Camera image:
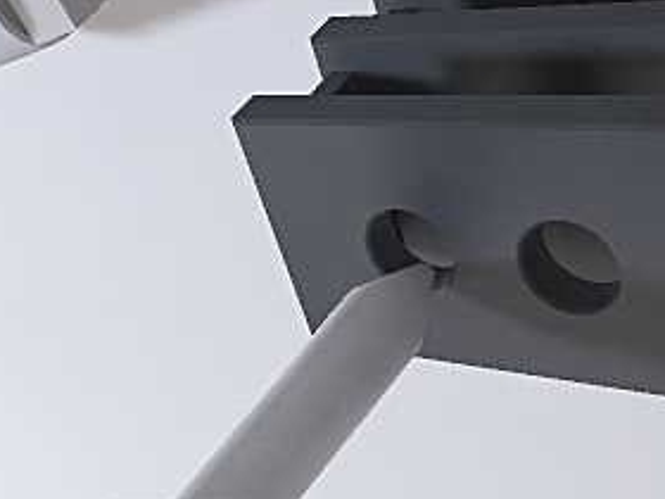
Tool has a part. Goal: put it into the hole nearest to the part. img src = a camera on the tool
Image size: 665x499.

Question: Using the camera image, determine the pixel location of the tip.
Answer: (424, 272)
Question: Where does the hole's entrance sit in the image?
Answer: (409, 253)
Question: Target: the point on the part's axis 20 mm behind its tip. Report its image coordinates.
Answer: (315, 404)
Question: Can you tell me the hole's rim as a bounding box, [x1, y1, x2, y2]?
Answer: [367, 211, 451, 293]
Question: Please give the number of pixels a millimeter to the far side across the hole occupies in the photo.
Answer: 6.8
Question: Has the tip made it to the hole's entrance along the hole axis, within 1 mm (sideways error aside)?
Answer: yes
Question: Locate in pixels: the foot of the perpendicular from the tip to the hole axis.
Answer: (408, 254)
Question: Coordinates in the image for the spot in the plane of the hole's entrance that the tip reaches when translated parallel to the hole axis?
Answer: (425, 271)
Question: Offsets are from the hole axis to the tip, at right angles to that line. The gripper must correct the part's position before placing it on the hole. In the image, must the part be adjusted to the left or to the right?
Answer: To the left
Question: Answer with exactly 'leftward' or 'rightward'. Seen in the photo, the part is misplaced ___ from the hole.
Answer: rightward
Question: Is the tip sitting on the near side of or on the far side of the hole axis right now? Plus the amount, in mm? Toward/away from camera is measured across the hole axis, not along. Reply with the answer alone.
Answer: 0.3 mm to the far side
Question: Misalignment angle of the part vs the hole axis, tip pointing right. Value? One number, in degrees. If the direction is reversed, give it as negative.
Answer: 0
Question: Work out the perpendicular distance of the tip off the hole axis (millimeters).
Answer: 2.4
